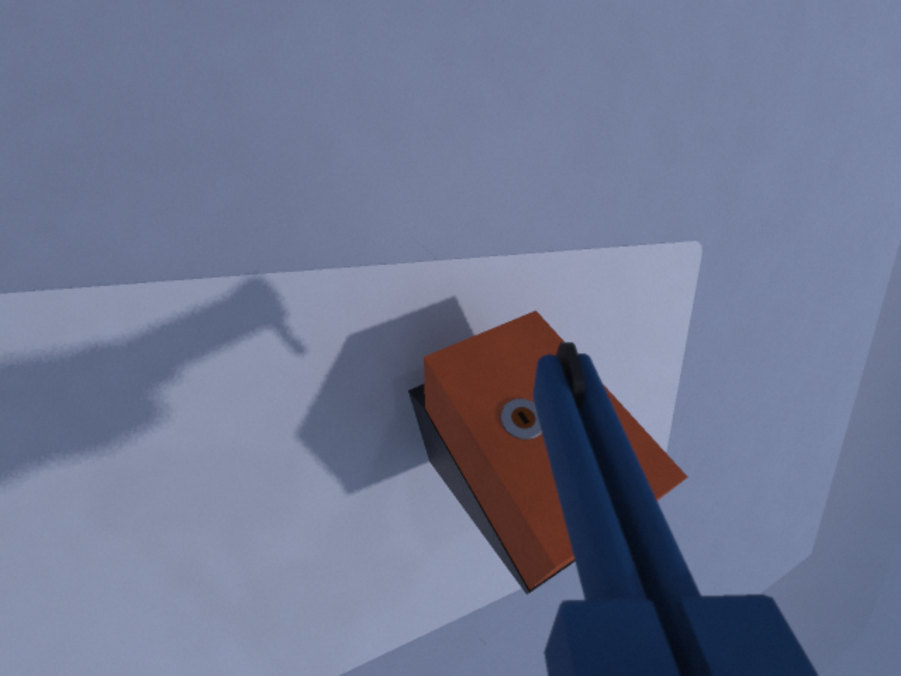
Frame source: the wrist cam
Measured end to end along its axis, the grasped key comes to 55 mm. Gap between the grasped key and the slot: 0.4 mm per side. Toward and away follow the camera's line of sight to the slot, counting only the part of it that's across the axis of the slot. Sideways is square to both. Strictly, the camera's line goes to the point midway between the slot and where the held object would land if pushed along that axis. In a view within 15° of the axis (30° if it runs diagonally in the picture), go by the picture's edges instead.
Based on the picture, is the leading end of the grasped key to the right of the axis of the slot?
yes
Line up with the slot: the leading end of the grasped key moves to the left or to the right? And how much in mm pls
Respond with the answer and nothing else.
left, 12.5 mm
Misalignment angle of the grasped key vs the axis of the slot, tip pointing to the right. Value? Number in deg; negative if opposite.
+2
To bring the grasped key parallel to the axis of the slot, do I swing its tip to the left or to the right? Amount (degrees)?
left, 2 degrees
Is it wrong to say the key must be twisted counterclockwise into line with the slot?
No
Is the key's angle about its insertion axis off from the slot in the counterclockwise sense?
No.
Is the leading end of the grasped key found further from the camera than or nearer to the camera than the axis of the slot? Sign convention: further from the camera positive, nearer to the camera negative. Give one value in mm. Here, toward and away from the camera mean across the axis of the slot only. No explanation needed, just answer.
-24.3
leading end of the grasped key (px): (545,436)
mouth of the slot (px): (523,417)
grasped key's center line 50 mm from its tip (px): (570,371)
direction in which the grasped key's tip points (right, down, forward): [0.01, 0.62, 0.79]
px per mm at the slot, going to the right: 1.9
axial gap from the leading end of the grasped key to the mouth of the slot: 34.3 mm
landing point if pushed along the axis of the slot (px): (530,467)
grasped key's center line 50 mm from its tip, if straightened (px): (577,369)
